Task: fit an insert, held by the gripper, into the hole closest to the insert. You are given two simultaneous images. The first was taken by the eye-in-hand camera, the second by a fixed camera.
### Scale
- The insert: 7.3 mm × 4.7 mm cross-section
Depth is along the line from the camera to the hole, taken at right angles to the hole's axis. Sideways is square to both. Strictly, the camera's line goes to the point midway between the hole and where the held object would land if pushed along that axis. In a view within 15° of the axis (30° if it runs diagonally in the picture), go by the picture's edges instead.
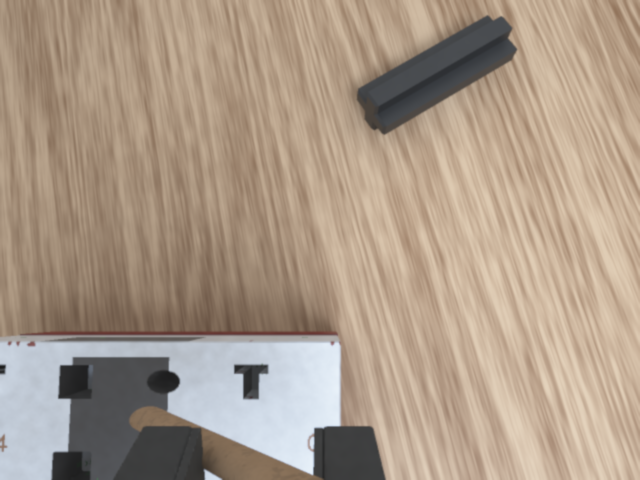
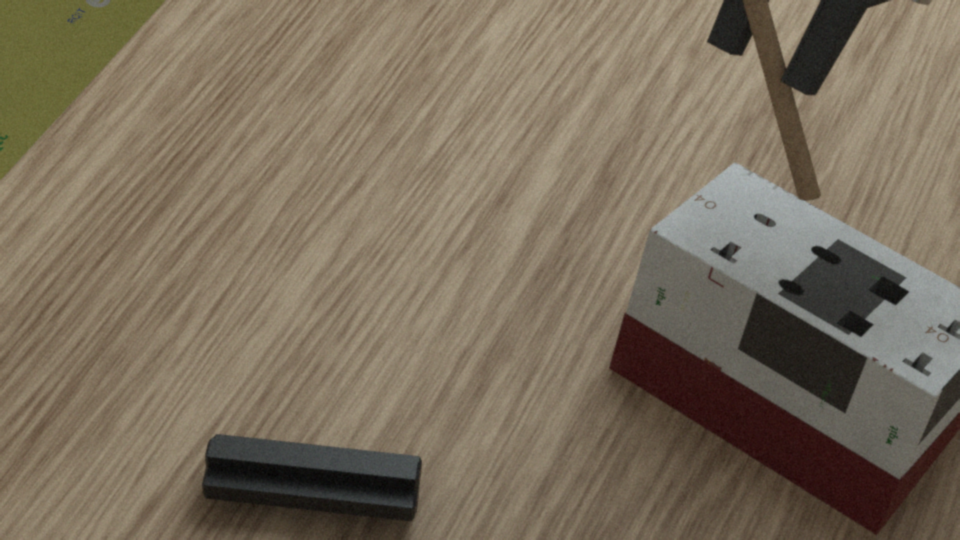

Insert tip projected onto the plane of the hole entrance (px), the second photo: [783, 273]
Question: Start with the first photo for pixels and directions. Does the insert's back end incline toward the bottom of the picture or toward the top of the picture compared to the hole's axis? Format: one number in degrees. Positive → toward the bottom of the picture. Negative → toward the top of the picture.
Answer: 15
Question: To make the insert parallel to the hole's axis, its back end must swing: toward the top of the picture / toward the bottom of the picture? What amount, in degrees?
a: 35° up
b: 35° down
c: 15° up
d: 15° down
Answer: c
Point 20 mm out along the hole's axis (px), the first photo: [138, 393]
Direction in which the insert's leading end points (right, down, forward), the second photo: [0.31, 0.90, 0.31]
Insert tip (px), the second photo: [809, 197]
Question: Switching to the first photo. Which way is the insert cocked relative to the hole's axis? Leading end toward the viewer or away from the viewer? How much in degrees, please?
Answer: 31° away
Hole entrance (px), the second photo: [791, 286]
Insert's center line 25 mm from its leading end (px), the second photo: [787, 118]
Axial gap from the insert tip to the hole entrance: 29.1 mm
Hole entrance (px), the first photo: [163, 381]
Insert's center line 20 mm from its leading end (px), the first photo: [183, 436]
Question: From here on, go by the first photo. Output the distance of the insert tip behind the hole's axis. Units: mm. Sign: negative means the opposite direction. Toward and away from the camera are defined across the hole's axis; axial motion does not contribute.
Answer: -2.5
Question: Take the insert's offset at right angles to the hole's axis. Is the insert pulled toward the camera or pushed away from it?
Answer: pulled
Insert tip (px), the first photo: [147, 418]
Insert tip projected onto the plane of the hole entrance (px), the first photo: [181, 396]
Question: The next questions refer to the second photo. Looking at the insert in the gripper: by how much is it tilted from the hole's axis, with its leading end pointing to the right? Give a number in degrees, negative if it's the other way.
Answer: 32
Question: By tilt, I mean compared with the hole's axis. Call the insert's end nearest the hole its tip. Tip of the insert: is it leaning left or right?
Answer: Right.
